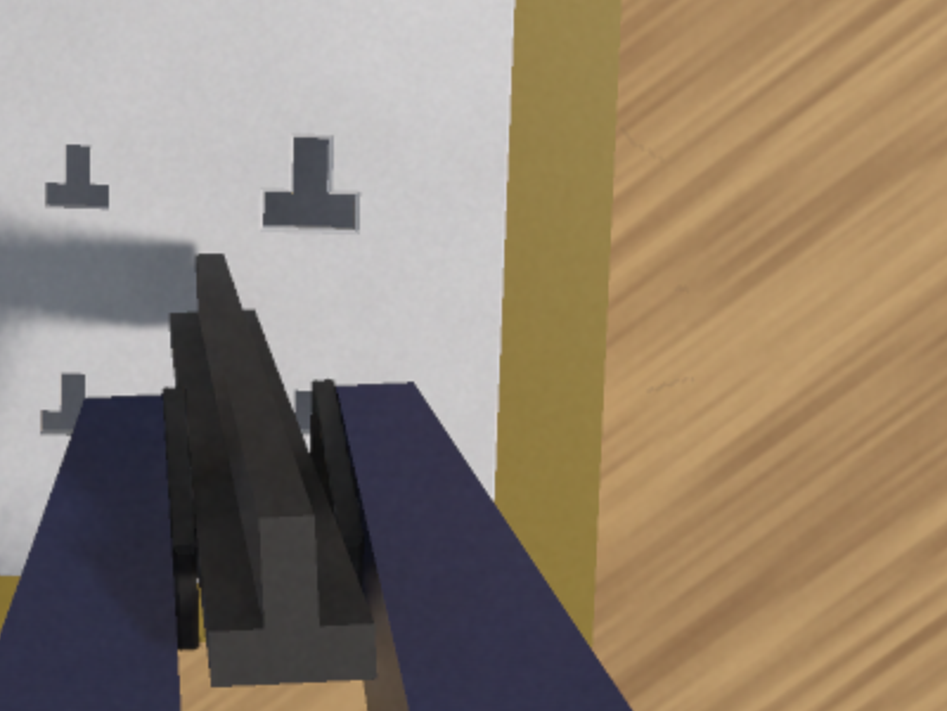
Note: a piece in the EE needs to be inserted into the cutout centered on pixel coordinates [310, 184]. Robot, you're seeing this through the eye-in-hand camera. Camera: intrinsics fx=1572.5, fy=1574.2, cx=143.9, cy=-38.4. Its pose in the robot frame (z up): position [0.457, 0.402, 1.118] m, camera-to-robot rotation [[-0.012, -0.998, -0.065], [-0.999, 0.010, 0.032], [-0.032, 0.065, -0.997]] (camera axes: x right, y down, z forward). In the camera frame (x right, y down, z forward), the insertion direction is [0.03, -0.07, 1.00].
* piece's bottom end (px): [211, 296]
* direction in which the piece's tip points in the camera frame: [-0.01, 0.01, 1.00]
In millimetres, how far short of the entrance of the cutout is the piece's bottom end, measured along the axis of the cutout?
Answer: Can't tell exactly when looking along the axis: roughly 0 to 15 mm. A side view would help.
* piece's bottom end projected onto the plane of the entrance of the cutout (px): [210, 283]
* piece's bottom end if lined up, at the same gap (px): [314, 193]
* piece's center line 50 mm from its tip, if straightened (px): [217, 455]
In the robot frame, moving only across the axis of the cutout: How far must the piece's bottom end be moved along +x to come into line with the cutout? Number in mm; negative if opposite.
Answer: 12.3
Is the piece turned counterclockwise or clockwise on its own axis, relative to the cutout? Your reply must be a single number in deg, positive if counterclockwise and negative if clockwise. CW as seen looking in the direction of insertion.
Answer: 4
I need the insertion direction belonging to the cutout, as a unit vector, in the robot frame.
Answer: [0.00, 0.00, -1.00]
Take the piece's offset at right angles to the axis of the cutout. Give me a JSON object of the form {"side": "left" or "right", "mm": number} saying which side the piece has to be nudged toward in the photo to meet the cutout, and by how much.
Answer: {"side": "right", "mm": 12.1}
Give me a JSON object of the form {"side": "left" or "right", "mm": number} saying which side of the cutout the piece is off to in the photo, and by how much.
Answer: {"side": "left", "mm": 12.1}
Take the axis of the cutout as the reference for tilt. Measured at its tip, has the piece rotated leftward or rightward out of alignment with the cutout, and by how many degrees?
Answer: Leftward, 2°
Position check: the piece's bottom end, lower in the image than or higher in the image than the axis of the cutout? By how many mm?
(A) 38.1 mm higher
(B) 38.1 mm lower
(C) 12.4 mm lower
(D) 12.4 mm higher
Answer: C
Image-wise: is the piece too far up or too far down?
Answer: Too far down
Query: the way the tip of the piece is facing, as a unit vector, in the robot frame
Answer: [-0.07, 0.04, -1.00]
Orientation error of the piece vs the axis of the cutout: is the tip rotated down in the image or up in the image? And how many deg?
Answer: down, 4°
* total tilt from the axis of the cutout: 5°
